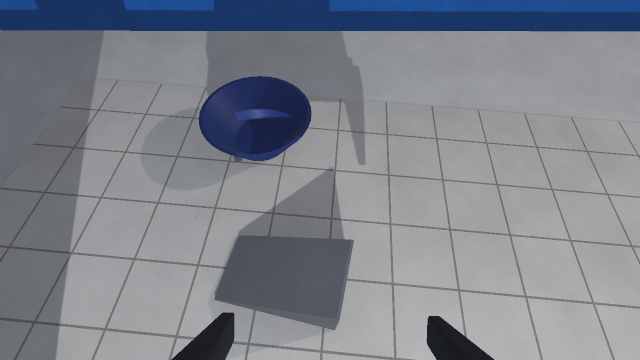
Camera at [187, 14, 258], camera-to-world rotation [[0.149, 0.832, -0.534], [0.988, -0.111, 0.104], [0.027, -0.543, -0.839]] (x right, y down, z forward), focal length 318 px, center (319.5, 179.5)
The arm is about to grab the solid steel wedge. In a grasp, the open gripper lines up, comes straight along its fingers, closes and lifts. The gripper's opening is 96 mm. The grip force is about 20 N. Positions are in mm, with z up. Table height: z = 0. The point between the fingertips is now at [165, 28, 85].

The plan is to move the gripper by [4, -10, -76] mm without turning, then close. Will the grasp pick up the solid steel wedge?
No

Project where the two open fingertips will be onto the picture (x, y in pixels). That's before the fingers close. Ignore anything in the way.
[241, 352] and [381, 354]

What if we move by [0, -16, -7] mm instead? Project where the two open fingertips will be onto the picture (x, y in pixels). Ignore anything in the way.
[206, 333] and [393, 336]

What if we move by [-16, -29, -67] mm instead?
[210, 324] and [349, 326]

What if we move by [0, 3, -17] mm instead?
[246, 330] and [422, 333]

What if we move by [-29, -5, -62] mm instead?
[244, 297] and [380, 300]
